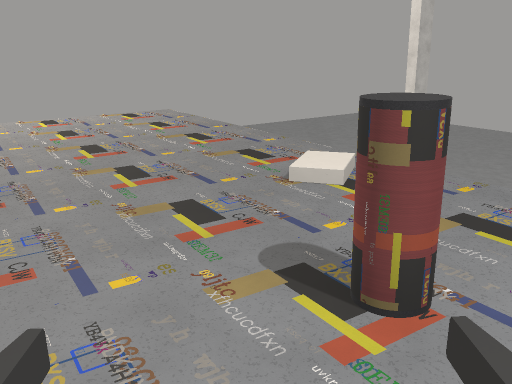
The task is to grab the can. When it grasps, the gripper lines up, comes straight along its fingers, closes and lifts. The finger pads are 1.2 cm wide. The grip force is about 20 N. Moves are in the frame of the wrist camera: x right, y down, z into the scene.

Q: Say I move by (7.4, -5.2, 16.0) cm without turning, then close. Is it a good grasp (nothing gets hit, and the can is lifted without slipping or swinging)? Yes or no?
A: No

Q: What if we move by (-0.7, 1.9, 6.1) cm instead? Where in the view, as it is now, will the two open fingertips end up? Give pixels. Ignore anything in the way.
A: (100, 345) and (366, 337)
